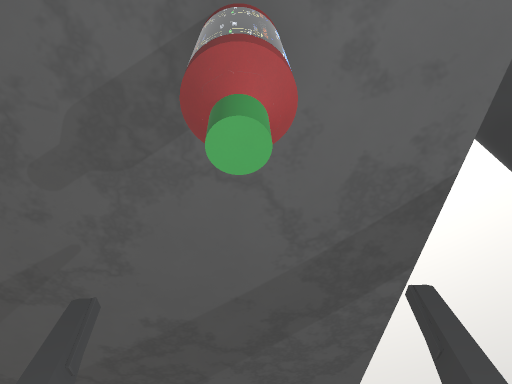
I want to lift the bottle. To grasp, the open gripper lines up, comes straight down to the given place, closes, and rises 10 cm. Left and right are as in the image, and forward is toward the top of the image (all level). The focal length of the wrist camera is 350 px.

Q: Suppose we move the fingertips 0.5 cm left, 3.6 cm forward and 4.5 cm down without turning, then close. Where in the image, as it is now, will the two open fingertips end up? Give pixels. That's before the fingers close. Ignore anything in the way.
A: (97, 145) and (373, 136)

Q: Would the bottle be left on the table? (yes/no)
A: yes

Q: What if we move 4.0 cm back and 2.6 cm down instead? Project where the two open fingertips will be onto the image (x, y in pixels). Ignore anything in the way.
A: (139, 306) and (364, 296)

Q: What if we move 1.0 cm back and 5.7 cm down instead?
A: (142, 216) and (357, 208)
